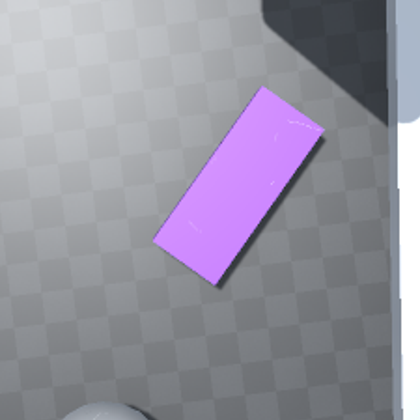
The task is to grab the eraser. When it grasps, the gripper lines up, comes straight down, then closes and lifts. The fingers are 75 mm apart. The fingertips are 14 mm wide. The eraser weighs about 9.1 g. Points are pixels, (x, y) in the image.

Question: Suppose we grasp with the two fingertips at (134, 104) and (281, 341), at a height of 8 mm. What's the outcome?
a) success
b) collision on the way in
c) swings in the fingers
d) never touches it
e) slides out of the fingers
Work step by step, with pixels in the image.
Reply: Way in: clear.
The fingers overlap it by 3 mm from their tips.
Width at the pads: 27 mm
Once gripped, the pads press on it head-on.
Weight: about 9.1 g
Center of mass: (236, 184), 13 mm horizontally from the middle of where it's gripped
The pads can hold that.
Answer: a
